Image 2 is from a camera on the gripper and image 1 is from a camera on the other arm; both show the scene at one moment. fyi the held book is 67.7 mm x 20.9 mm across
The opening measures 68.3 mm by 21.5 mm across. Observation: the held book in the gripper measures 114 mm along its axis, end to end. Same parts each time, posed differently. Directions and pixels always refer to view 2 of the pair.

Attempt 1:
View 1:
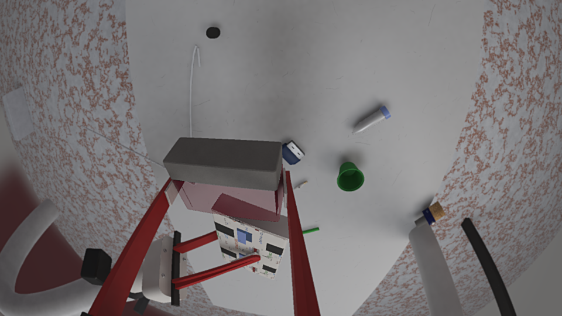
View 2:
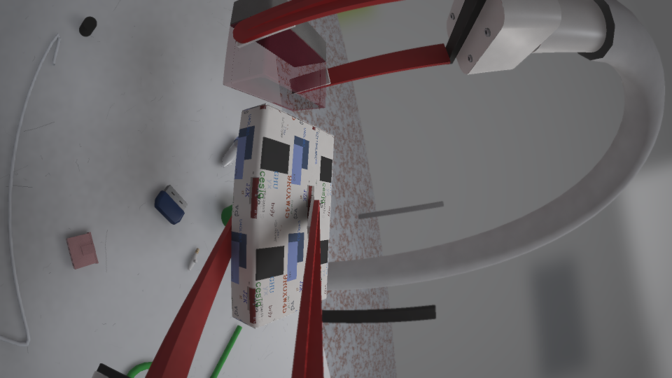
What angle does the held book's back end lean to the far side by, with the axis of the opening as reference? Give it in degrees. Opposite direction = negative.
-8

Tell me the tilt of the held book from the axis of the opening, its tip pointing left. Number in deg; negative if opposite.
-4
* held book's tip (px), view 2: (292, 123)
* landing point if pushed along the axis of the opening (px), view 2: (293, 101)
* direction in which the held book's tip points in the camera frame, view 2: [0.05, -1.00, 0.08]

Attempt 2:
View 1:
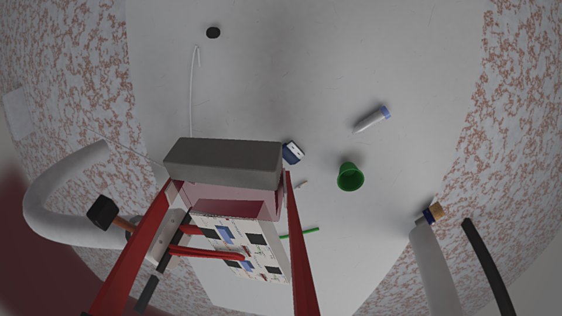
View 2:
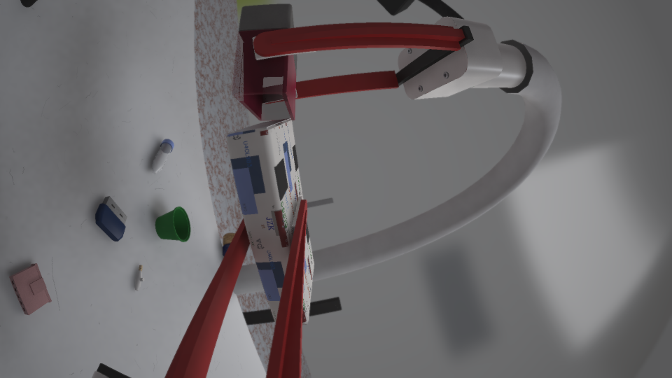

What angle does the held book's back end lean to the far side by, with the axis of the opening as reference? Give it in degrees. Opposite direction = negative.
12

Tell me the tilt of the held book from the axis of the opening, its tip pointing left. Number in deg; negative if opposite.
10
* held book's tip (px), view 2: (264, 124)
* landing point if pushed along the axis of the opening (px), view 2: (265, 105)
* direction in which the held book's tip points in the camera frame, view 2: [-0.11, -0.94, -0.31]
